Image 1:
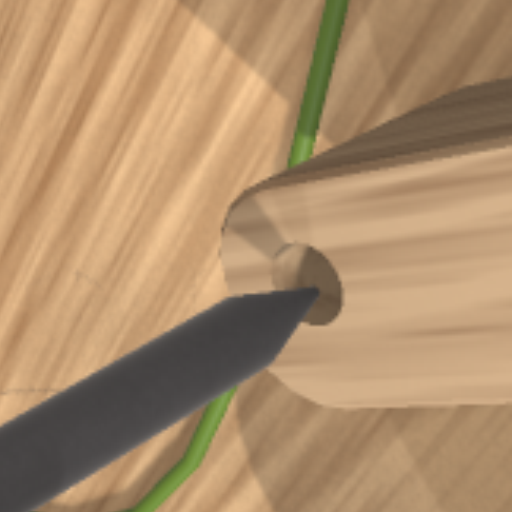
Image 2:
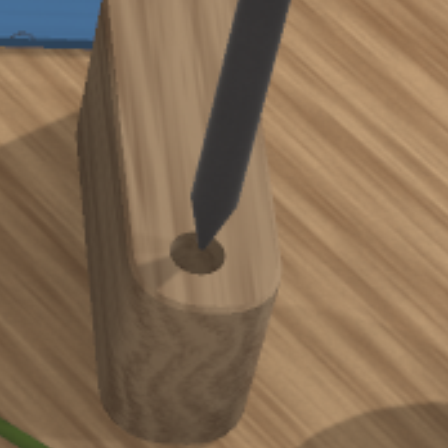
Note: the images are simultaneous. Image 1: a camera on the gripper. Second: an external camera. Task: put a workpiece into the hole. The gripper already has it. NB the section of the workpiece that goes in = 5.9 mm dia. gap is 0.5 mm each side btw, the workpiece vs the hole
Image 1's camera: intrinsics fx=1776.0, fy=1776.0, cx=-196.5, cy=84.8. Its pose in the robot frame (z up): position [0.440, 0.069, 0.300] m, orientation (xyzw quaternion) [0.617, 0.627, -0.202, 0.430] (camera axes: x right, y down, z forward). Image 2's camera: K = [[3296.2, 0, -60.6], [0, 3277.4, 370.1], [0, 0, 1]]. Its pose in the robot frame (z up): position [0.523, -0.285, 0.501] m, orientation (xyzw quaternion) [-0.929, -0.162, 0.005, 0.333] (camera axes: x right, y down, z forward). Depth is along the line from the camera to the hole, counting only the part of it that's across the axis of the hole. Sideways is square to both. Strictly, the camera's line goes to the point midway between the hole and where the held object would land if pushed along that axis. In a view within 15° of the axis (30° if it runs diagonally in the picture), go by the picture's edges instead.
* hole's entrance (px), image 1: (306, 284)
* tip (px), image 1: (315, 291)
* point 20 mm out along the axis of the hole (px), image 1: (131, 377)
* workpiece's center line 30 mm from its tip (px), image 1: (55, 445)
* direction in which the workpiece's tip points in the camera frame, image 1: [0.76, -0.28, 0.58]
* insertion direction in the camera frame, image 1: [0.79, -0.28, 0.55]
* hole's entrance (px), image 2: (197, 253)
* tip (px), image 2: (202, 247)
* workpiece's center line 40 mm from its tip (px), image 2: (261, 10)
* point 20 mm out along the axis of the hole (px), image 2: (224, 144)
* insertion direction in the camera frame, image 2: [-0.10, 0.62, 0.78]
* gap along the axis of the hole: 0.2 mm
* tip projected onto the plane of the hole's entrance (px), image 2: (201, 248)
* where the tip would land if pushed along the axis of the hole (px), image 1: (316, 291)
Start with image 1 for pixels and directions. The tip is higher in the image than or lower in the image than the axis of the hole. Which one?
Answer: lower
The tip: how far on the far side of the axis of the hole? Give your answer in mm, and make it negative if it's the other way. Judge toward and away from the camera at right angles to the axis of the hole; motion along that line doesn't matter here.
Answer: -0.6
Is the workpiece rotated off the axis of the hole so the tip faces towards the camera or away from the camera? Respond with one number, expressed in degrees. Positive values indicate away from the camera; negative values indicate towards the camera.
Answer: 2
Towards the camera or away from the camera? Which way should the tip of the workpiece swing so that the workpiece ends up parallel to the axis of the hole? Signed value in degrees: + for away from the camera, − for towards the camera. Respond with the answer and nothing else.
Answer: -2
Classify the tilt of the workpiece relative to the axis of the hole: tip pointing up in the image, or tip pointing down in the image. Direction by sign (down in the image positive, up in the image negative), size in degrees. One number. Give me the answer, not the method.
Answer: -1
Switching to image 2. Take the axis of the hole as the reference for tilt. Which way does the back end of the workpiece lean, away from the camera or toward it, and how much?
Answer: Away from the camera, 3 degrees.
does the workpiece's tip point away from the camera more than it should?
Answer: no
